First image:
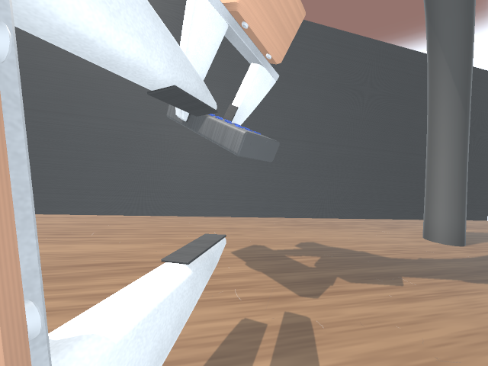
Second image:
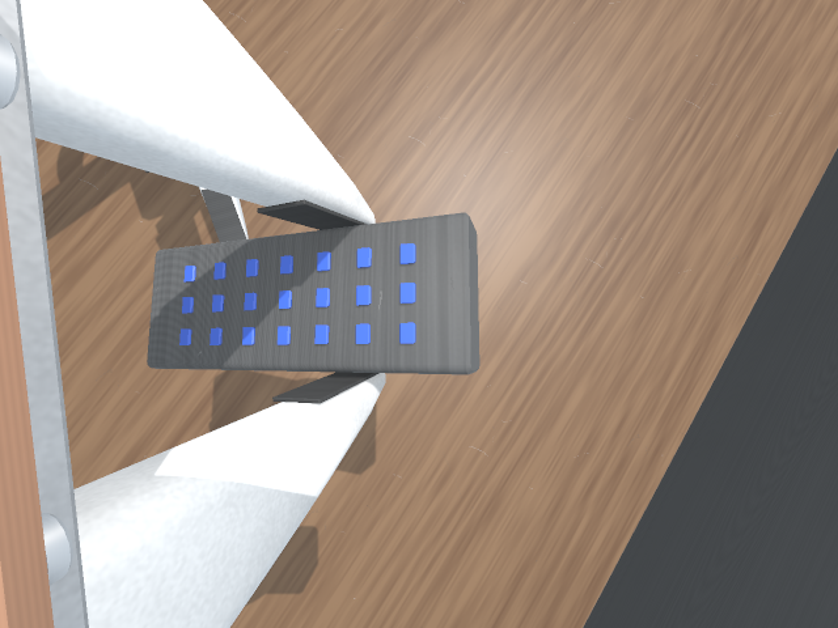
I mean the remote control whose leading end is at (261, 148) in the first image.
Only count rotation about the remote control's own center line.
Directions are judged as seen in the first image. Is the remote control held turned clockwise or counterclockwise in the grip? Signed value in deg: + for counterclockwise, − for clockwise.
9

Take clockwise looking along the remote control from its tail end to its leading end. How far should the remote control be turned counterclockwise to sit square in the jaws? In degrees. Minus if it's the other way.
9

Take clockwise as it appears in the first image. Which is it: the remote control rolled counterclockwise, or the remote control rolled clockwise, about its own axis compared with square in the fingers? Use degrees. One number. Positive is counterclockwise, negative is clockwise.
9

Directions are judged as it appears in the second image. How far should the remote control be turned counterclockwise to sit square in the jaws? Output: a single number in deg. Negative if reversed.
9
